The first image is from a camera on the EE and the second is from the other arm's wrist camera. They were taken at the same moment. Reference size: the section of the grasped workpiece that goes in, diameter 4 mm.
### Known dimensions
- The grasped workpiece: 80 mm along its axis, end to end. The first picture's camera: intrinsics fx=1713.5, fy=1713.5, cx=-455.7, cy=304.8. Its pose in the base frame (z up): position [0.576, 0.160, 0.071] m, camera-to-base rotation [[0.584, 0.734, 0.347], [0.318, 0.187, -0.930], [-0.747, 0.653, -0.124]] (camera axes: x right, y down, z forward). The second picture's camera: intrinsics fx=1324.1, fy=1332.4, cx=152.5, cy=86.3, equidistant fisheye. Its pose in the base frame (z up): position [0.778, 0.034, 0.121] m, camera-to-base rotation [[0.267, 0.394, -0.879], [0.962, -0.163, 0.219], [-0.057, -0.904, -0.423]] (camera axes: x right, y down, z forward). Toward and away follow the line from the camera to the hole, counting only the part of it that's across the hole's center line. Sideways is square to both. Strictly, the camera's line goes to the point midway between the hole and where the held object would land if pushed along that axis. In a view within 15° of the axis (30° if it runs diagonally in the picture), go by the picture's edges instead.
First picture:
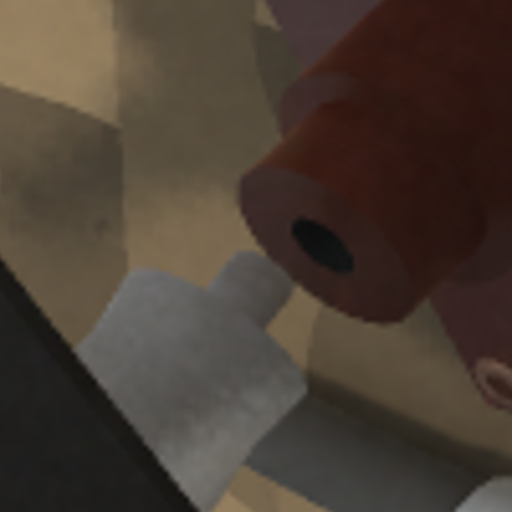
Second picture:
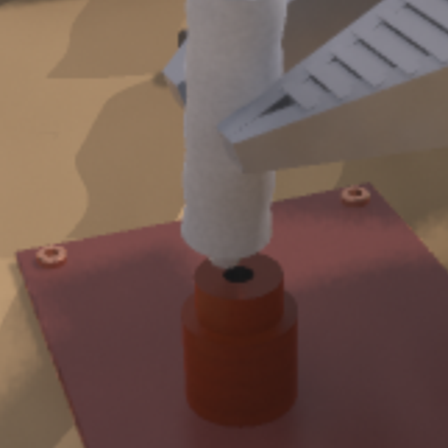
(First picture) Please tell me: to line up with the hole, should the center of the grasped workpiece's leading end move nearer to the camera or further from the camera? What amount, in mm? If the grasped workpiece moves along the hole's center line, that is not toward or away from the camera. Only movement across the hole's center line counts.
Nearer, 1.4 mm
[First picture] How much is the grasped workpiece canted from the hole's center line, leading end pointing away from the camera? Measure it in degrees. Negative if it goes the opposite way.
-4
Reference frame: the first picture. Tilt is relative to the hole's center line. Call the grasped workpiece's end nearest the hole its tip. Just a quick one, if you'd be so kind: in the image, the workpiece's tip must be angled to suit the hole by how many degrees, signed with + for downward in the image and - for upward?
+7°
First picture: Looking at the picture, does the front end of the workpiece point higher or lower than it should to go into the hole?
higher
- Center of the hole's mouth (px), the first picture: [322, 246]
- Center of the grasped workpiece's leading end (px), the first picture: [265, 271]
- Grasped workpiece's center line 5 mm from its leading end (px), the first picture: [214, 335]
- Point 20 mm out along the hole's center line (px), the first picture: [80, 473]
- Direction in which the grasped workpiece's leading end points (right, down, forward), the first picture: [0.65, -0.75, 0.09]
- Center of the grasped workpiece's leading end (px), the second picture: [225, 258]
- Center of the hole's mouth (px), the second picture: [238, 274]
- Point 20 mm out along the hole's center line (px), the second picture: [234, 142]
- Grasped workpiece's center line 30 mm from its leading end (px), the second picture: [233, 66]
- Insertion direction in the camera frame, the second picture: [0.06, 0.90, 0.42]
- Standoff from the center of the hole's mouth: 2.8 mm
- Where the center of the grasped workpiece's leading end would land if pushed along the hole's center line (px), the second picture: [225, 276]
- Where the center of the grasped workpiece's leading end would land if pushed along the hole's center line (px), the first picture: [299, 240]
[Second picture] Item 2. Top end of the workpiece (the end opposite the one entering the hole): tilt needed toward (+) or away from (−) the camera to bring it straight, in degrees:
-7°
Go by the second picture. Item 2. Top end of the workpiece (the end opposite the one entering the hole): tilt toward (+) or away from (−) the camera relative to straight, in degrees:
7°
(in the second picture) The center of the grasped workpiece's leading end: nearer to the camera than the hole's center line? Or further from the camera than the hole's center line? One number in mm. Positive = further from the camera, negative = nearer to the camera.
-0.4
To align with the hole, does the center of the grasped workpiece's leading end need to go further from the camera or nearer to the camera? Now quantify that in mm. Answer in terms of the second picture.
Further, 0.4 mm
